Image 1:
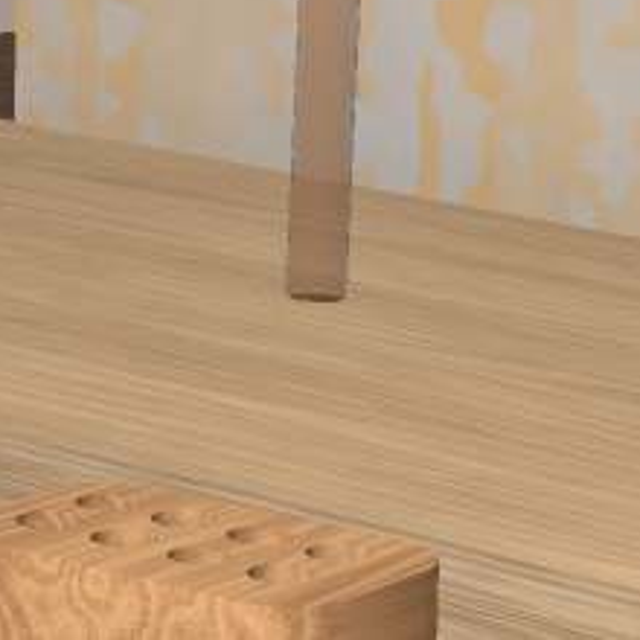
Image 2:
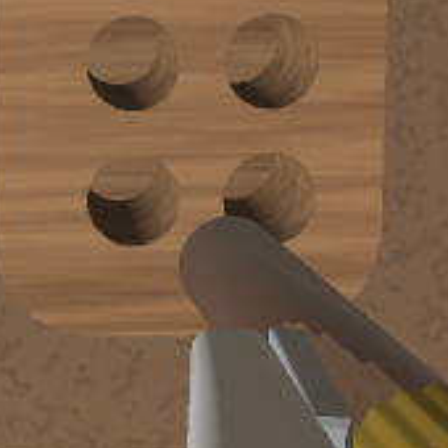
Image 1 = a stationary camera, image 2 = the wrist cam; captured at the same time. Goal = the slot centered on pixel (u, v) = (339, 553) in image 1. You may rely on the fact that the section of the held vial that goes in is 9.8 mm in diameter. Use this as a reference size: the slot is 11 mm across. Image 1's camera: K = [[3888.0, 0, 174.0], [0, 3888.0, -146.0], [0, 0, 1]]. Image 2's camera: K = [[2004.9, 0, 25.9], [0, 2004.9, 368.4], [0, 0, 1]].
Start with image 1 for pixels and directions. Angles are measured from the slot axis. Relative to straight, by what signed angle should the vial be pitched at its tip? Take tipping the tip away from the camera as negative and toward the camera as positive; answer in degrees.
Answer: -2.5°

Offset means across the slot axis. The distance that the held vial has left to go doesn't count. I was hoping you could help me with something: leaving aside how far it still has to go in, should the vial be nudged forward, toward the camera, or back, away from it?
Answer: back

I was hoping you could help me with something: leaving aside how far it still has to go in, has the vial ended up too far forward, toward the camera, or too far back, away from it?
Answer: forward

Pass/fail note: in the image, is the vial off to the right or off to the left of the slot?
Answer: Off to the left
